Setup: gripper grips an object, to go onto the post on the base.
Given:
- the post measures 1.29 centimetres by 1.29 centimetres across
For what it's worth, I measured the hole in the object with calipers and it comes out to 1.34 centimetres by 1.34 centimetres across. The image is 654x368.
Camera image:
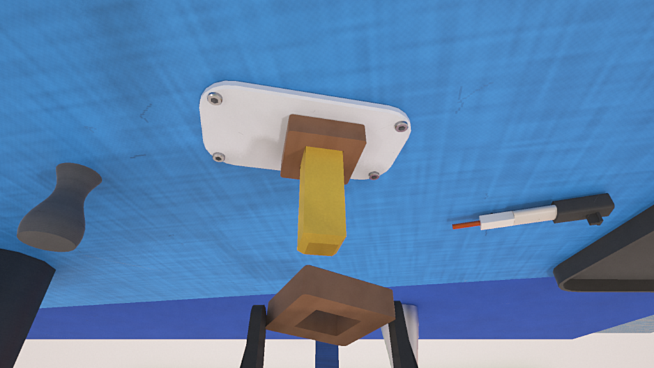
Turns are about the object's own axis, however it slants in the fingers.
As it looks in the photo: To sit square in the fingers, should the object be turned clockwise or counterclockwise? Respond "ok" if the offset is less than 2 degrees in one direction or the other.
Counterclockwise

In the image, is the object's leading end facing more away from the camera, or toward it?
Away
